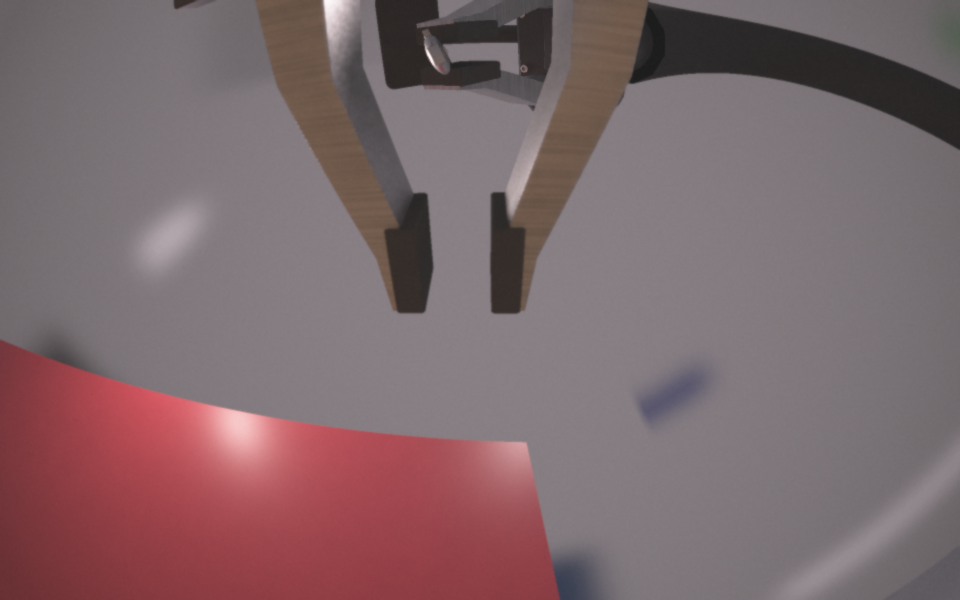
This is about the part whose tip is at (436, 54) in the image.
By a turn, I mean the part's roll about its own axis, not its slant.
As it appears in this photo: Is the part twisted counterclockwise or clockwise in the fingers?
counterclockwise
